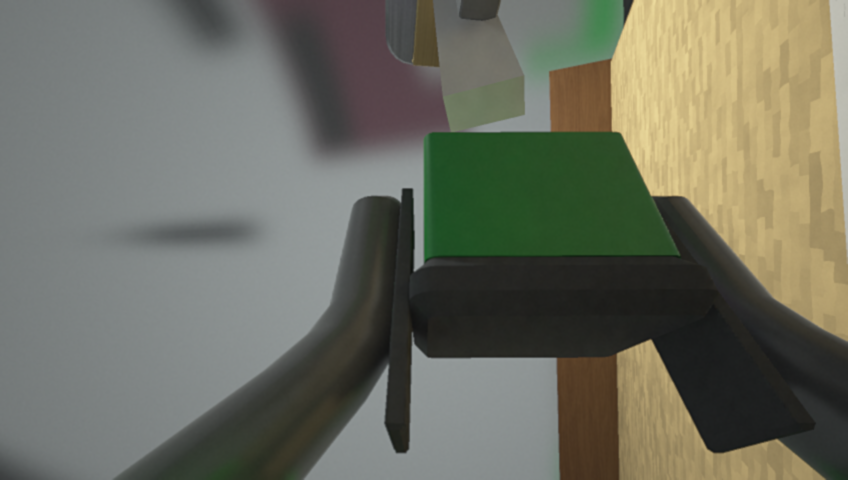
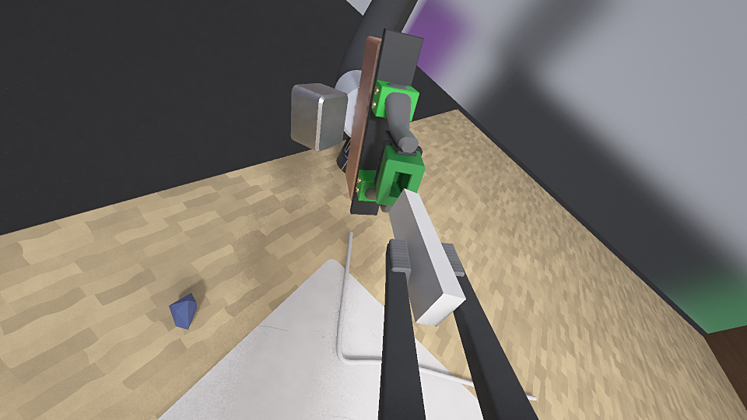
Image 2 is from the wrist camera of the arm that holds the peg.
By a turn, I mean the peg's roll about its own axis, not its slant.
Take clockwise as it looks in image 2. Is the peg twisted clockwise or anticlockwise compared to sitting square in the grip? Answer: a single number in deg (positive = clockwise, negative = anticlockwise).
+21
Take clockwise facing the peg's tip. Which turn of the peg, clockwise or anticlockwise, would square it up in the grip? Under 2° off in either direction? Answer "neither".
clockwise
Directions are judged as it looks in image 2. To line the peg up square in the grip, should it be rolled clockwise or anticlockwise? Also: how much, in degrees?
21° anticlockwise
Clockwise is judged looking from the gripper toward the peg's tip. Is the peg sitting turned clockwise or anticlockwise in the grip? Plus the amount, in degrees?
21° clockwise
